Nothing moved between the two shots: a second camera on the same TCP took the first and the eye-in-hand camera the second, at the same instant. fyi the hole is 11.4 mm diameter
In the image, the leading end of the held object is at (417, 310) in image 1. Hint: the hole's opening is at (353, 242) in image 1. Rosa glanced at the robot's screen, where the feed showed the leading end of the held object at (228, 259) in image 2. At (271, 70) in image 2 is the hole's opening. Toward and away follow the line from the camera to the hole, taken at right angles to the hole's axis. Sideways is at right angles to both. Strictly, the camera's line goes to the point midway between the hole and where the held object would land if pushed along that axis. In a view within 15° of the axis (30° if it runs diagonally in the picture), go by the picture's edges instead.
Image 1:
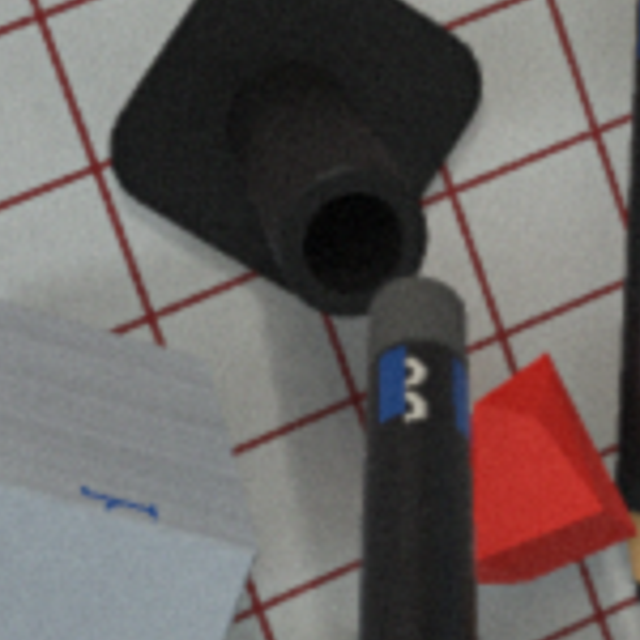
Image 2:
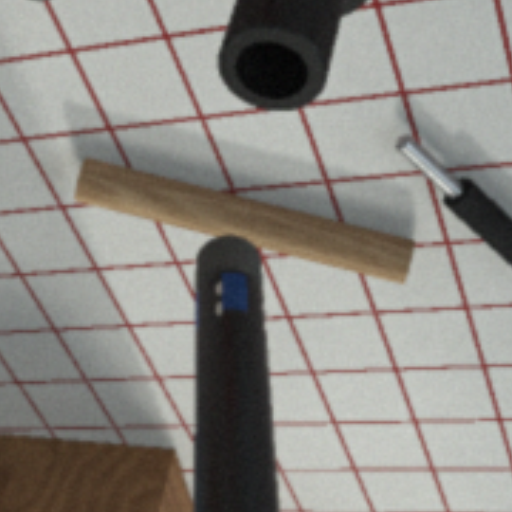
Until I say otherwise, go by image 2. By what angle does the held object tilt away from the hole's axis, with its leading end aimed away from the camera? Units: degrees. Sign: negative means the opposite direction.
19
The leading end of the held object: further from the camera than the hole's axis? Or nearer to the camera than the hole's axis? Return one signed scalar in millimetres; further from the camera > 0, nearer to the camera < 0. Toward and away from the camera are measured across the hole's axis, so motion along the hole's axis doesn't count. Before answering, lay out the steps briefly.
Image 2: leading end at (228, 259), hole at (271, 70)
Image 1: leading end at (417, 310), hole at (353, 242)
Let g be the gap along the axis, d the offset away from image 2's camera, and s the offset to the right in image 2
s ≈ 1.3 mm
In image 2 it looks 26.4 mm out along the axis: 0.65 g + 0.76 d = 26.4
In image 1 it looks 8.1 mm out along the axis: 0.37 g - 0.74 d - 0.56 s = 8.1
Solving: g = 34.4 mm, d = 5.3 mm
Answer: 5.3
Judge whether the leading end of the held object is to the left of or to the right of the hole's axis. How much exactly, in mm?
1.3 mm right
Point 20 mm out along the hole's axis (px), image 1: (390, 310)
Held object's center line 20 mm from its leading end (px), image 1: (417, 466)
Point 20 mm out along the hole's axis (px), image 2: (246, 160)
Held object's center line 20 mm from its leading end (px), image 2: (231, 344)
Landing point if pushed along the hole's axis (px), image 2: (272, 98)
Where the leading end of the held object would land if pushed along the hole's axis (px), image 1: (350, 194)
